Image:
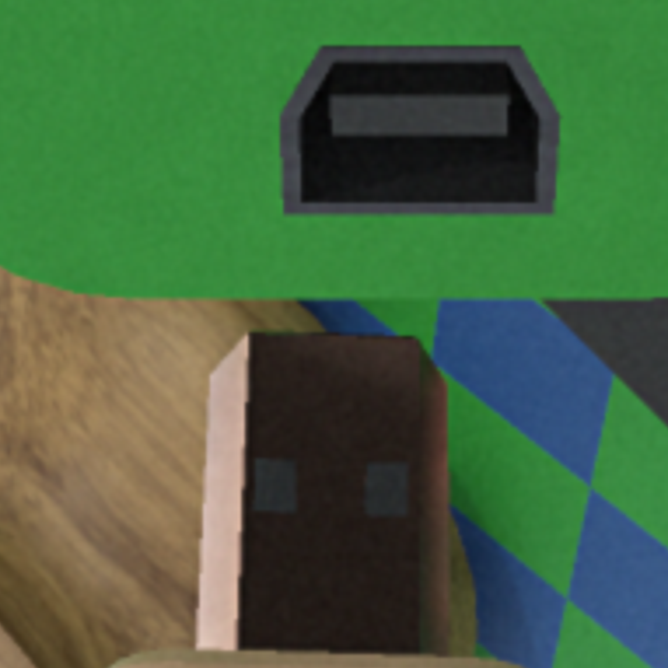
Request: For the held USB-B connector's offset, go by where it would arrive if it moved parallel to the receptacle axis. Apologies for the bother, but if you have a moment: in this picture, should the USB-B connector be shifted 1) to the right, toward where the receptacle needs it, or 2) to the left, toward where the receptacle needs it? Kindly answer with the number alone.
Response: 1

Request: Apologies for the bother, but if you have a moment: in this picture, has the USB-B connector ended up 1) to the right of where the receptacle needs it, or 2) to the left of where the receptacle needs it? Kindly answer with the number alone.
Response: 2

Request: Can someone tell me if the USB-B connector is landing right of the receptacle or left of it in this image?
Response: It's landing left of it.

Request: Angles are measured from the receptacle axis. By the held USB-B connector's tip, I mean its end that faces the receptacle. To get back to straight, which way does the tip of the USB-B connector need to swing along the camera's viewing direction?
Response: Away from the camera

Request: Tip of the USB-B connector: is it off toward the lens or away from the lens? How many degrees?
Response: Toward the lens, 6°

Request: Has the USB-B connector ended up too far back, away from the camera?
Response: Yes

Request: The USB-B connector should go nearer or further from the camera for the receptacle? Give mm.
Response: Nearer, 1 mm.

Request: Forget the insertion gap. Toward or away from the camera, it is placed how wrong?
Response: Too far away from the camera

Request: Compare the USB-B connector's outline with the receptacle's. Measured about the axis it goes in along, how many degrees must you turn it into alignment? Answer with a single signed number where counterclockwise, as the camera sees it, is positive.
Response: +4 degrees

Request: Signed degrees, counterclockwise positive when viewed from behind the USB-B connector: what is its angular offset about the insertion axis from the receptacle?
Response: -4
